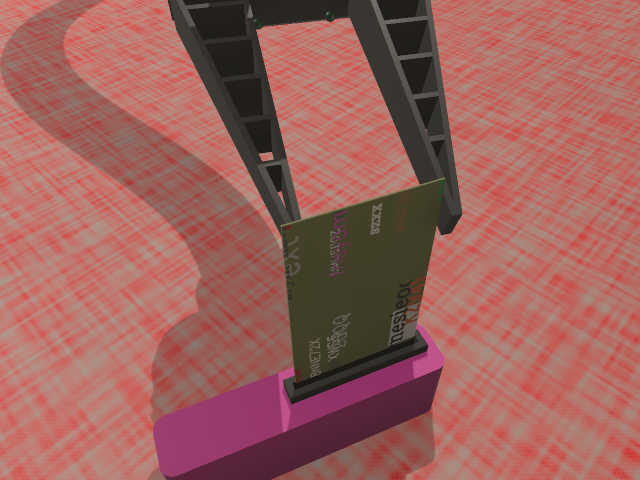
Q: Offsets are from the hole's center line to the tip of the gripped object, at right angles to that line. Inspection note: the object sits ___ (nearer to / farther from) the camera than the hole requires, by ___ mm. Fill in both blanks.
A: Farther from, 1.0 mm
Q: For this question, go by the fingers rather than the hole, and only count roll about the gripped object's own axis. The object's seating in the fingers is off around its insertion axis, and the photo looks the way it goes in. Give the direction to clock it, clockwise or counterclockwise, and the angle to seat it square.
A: clockwise, 9°
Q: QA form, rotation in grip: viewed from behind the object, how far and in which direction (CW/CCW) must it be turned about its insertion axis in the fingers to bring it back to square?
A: 9° CW
